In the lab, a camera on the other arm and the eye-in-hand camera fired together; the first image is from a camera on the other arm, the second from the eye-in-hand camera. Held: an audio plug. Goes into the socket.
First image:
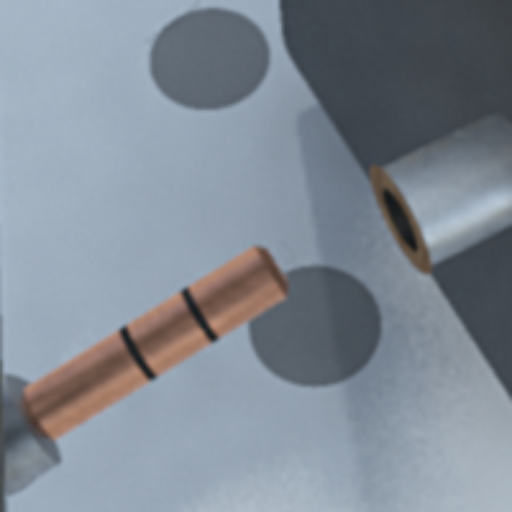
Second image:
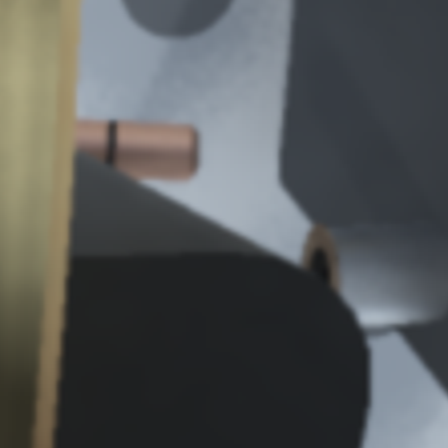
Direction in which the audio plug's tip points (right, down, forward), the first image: [0.85, -0.53, -0.02]
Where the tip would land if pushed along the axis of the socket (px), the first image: (360, 225)
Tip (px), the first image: (278, 266)
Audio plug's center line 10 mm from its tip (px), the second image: (106, 148)
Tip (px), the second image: (198, 153)
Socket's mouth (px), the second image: (319, 279)
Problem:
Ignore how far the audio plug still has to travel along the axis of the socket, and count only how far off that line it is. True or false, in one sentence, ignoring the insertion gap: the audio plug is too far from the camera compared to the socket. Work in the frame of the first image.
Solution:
True, it is too far from the camera.
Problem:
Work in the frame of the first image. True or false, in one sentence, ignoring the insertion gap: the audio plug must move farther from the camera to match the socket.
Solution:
False, it must not move farther from the camera.
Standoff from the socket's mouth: 9.7 mm
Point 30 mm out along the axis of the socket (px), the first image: (117, 361)
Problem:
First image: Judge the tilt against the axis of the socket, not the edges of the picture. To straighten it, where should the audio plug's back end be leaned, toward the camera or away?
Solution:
It should be leaned toward the camera.
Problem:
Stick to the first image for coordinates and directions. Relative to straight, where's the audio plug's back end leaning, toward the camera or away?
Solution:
It's leaning away from the camera.
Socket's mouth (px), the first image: (400, 219)
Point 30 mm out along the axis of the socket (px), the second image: (28, 293)
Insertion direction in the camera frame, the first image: [0.89, -0.43, 0.17]
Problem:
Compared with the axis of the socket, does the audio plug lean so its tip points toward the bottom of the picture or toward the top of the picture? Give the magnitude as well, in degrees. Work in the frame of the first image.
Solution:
Up, 5.1°
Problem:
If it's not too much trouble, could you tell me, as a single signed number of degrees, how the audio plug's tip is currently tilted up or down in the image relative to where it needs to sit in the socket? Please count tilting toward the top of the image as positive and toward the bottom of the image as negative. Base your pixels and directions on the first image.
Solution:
+5.1°
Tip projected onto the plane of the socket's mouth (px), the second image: (283, 150)
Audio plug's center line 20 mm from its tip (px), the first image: (114, 367)
